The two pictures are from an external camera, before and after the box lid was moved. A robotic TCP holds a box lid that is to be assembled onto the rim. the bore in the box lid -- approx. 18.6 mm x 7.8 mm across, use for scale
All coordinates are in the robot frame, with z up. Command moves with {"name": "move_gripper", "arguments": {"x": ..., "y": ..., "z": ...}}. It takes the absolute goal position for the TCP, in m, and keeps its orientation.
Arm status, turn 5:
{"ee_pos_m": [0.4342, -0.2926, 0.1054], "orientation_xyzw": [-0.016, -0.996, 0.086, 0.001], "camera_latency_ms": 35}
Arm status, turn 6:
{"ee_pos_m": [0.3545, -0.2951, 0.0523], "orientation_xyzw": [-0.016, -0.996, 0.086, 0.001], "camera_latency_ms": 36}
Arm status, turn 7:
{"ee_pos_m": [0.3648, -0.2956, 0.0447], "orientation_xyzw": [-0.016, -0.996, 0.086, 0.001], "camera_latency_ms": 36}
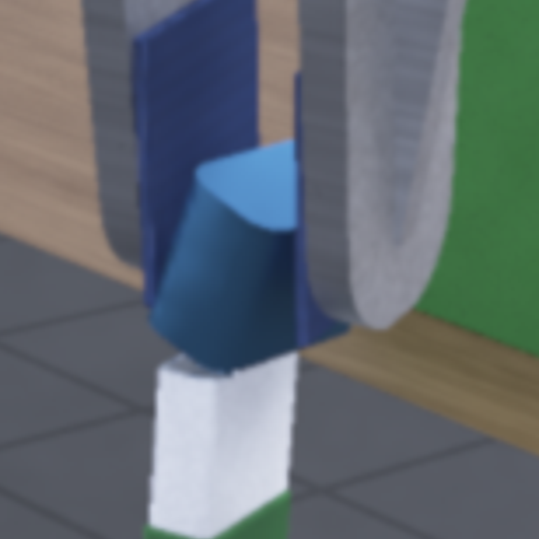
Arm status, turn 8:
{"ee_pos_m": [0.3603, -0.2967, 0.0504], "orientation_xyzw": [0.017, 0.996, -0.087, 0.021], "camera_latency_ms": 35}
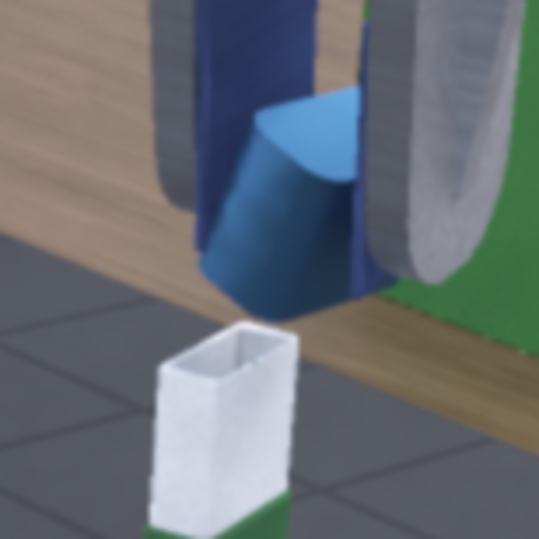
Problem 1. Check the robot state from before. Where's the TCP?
[0.3603, -0.2967, 0.0504]
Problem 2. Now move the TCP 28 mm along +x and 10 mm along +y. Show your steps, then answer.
Now at [0.3603, -0.2967, 0.0504]
Move by [0.0280, 0.0100, 0.0000]
x: 0.3603 + 0.0280 = 0.3883
y: -0.2967 + 0.0100 = -0.2867
z: 0.0504 + 0.0000 = 0.0504
So: {"name": "move_gripper", "arguments": {"x": 0.3883, "y": -0.2867, "z": 0.0504}}
